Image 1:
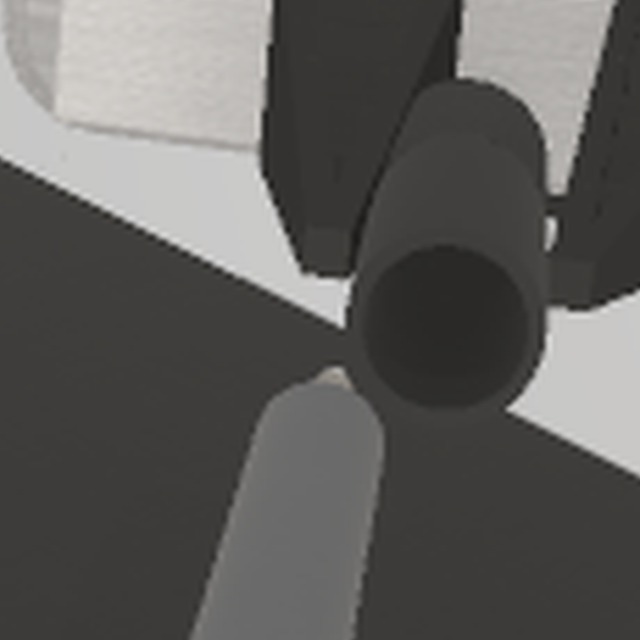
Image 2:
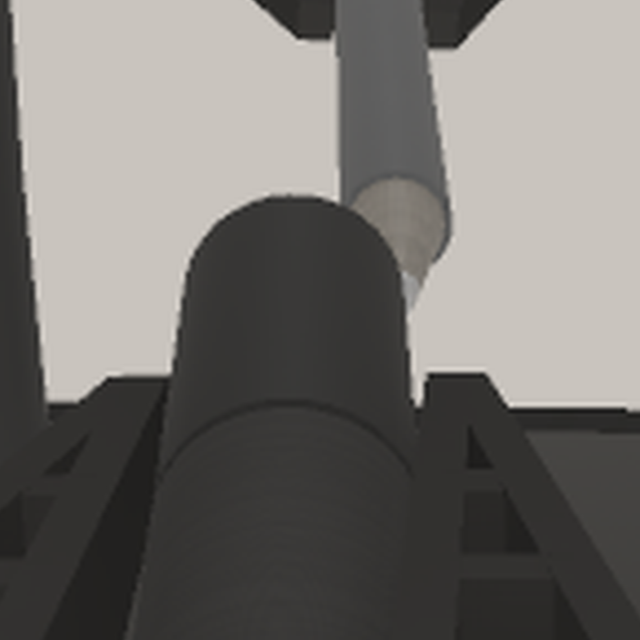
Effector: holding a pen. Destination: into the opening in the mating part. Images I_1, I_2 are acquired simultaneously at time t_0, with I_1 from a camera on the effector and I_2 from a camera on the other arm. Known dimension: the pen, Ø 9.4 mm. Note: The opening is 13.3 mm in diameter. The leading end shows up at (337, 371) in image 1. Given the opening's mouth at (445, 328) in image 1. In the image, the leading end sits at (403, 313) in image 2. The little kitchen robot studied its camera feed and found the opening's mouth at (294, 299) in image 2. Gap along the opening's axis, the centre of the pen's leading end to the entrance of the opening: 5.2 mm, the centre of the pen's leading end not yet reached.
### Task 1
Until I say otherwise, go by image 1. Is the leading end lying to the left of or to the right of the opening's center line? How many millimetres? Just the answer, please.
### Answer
8.4 mm left
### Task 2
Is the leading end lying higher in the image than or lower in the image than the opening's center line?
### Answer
Lower
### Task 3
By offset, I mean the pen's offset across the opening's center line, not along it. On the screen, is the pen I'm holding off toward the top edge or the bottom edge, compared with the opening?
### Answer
bottom
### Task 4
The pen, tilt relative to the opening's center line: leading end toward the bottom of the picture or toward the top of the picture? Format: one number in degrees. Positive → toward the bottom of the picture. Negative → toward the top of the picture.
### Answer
0
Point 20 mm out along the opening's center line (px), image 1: (438, 389)
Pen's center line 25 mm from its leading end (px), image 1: (317, 454)
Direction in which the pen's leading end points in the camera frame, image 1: [0.01, -0.37, 0.93]
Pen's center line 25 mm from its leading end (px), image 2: (395, 214)
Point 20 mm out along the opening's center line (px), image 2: (296, 217)
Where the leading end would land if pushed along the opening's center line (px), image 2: (405, 336)
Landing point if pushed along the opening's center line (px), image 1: (340, 356)
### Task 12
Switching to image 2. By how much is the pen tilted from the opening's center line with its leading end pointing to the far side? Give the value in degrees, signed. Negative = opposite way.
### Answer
0
